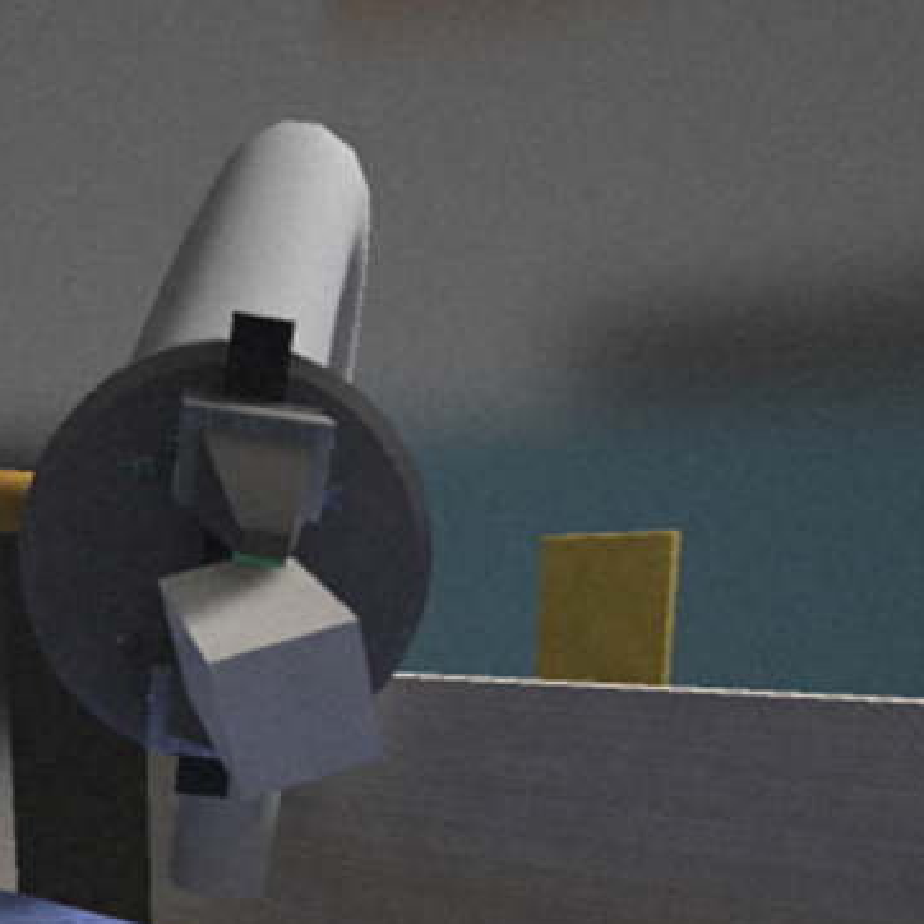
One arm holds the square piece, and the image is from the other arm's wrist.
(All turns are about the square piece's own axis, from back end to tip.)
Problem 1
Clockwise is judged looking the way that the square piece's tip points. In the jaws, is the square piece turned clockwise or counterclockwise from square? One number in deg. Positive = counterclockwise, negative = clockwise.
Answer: -21

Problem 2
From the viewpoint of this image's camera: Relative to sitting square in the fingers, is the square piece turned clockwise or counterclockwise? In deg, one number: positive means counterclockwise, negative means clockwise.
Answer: +21
